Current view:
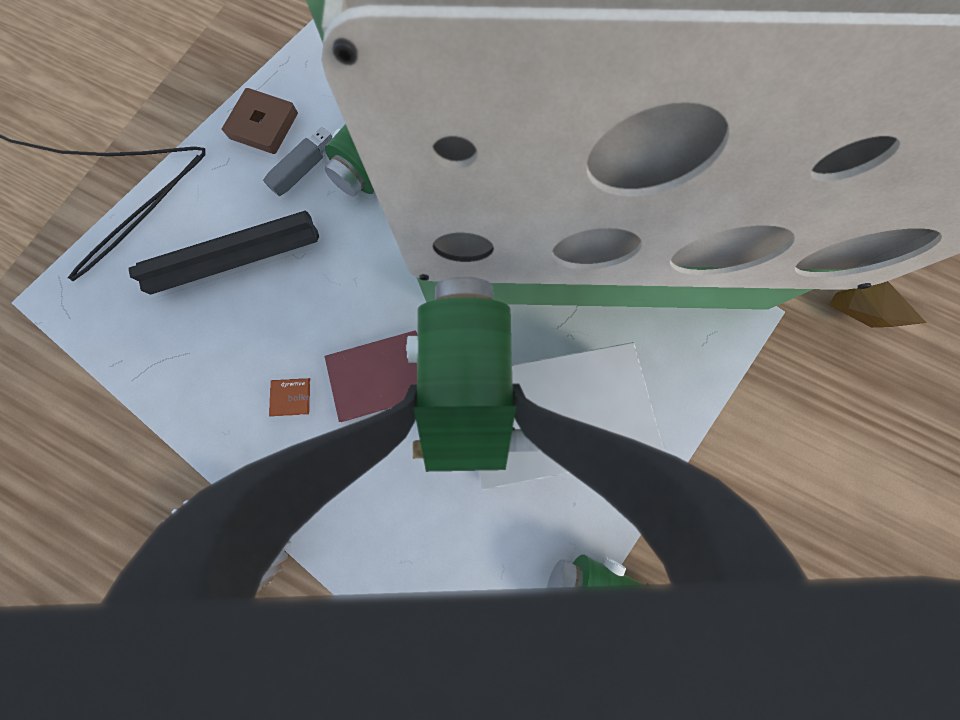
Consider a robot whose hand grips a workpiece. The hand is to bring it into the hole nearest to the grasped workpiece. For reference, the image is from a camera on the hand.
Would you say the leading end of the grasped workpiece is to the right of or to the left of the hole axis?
right
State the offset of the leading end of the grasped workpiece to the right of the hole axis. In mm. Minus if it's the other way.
1
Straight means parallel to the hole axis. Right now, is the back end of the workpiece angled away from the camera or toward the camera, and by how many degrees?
Away from the camera, 4 degrees
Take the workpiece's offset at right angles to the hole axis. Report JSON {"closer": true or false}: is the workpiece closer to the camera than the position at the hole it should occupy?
{"closer": false}
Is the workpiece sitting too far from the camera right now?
Yes
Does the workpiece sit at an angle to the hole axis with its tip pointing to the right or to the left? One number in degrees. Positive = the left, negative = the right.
2
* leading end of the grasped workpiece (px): (464, 286)
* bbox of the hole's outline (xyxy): [432, 232, 493, 261]
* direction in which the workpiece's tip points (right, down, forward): [-0.02, -0.99, 0.13]
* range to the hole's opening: 14.2 cm
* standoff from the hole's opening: 11 mm
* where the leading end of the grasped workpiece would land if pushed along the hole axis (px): (464, 257)
